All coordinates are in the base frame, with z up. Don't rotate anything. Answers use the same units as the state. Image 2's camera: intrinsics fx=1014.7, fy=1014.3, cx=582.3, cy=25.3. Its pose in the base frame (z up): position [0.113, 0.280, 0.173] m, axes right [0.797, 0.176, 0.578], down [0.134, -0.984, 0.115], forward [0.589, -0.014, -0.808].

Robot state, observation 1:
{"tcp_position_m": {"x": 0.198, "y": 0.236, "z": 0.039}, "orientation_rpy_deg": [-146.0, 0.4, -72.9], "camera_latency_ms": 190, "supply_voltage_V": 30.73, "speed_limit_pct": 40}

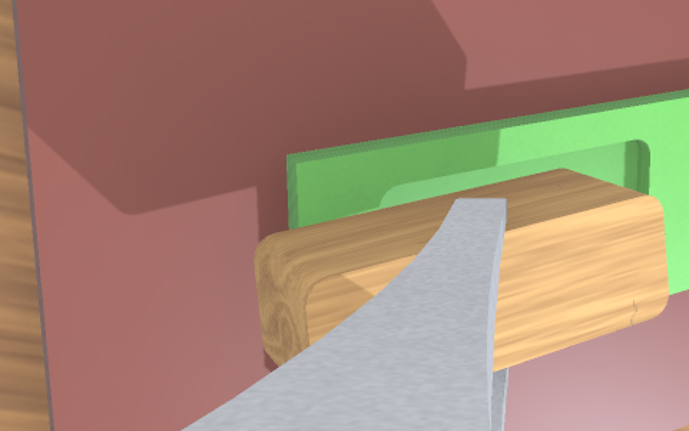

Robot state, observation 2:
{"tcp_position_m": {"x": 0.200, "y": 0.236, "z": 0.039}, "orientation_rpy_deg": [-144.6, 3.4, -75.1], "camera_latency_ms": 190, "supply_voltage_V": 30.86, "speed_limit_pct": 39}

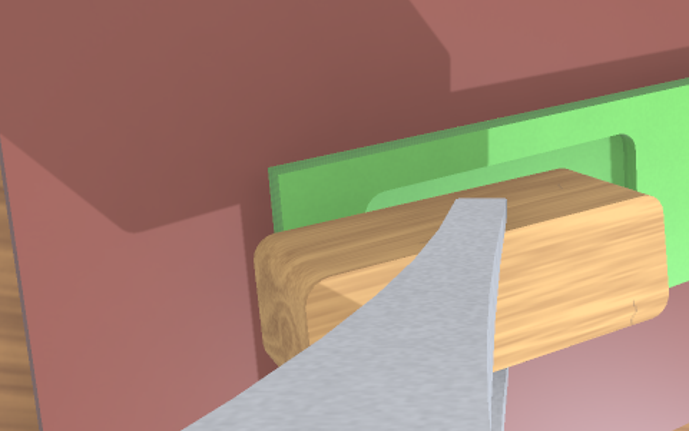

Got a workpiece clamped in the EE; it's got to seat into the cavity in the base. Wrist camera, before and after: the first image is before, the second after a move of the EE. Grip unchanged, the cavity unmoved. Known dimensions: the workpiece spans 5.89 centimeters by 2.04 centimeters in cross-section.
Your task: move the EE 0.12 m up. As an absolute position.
{"x": 0.200, "y": 0.236, "z": 0.159}
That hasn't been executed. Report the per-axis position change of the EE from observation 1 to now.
{"x": 0.002, "y": 0.000, "z": 0.000}
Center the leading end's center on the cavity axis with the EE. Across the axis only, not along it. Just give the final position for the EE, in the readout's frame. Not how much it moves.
{"x": 0.222, "y": 0.241, "z": 0.039}
